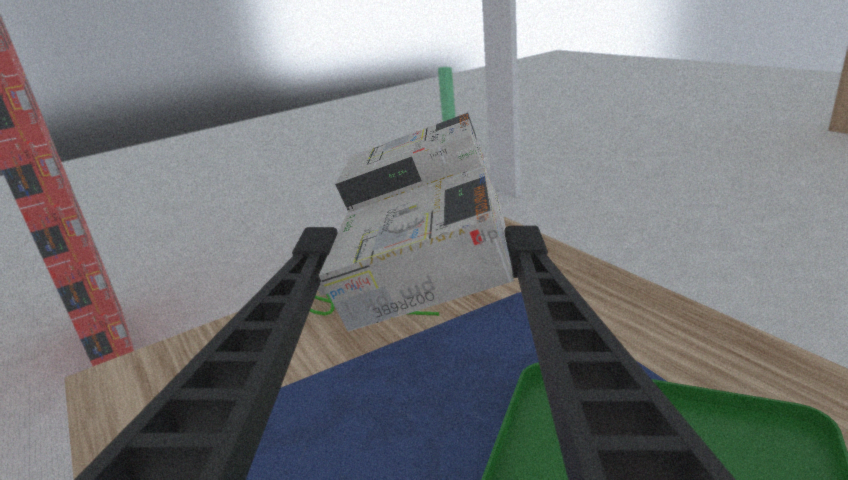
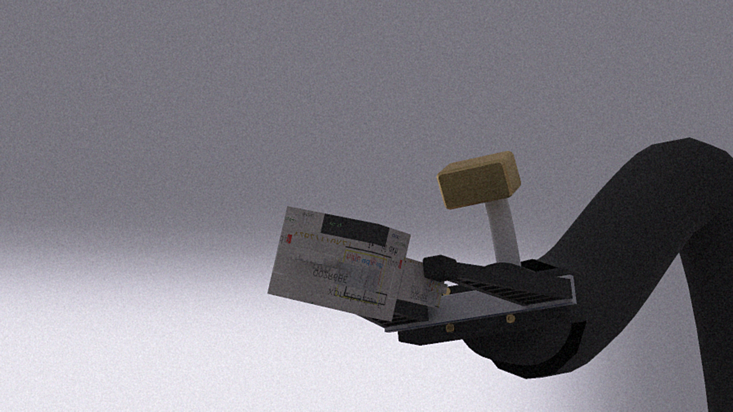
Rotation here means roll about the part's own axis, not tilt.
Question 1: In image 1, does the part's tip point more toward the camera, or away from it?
away
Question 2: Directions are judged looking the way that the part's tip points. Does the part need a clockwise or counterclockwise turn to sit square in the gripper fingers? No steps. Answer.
clockwise
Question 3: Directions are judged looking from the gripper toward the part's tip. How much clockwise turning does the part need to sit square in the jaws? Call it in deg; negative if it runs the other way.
+20
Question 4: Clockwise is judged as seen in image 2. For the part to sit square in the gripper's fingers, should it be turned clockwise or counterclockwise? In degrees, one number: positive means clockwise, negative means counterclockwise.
-20
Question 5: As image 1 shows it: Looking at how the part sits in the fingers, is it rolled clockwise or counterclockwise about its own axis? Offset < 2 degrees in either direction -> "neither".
counterclockwise
